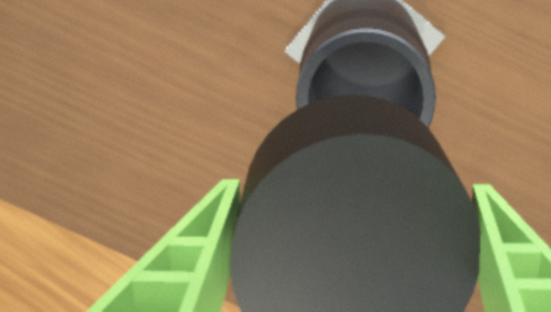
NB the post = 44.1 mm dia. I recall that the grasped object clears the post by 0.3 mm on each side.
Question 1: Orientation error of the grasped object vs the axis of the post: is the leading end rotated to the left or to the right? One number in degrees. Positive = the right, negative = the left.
-6

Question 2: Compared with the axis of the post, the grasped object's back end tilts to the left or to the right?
Right

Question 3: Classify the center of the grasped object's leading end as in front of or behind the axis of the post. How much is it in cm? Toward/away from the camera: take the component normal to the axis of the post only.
Behind, 0.89 cm

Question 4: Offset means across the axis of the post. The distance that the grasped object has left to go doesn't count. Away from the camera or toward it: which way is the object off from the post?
away

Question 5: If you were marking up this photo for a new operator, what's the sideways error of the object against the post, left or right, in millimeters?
Left, 4.1 mm

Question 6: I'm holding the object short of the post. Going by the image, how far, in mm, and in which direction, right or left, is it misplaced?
4.1 mm, left

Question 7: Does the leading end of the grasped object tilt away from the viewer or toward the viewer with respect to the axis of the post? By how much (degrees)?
0°
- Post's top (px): (365, 99)
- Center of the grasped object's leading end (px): (349, 195)
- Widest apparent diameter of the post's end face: 135 px
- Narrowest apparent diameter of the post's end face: 131 px
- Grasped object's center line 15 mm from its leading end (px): (354, 231)
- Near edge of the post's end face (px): (366, 32)
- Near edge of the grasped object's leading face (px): (350, 94)
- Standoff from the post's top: 4.35 cm
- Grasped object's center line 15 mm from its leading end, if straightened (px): (347, 231)
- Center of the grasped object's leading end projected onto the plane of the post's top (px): (352, 126)
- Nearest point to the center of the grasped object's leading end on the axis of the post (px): (367, 159)
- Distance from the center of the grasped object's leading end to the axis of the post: 0.98 cm
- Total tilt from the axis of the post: 6°
